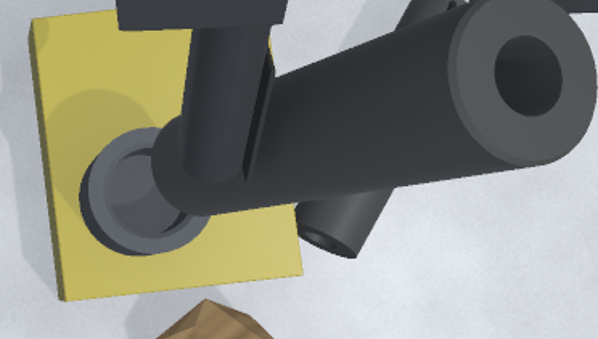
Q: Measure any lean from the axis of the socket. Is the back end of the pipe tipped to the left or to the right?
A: right
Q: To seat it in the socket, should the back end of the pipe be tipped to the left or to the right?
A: left
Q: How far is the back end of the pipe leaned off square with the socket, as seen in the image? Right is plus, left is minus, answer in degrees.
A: 15°
